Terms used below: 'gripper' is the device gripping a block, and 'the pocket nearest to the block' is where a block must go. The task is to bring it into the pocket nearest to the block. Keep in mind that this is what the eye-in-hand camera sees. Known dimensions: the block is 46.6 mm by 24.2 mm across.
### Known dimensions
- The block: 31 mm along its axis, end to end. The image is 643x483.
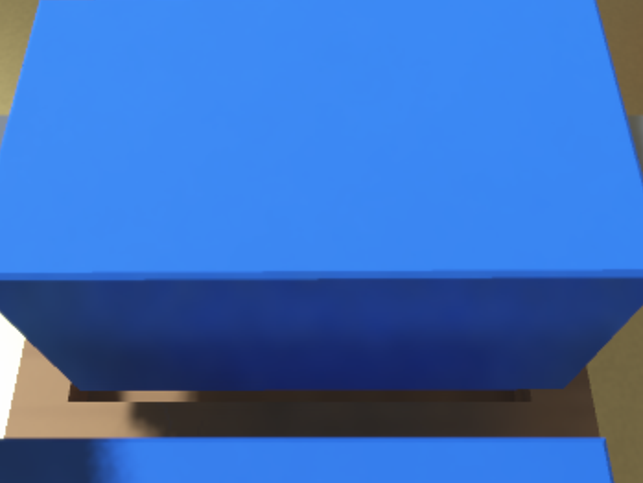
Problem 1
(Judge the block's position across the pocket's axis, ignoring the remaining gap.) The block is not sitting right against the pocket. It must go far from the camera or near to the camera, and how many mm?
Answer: Far from the camera, by 1 mm.
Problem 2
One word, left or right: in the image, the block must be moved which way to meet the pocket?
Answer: left
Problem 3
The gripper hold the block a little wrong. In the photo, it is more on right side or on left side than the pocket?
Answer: Right side
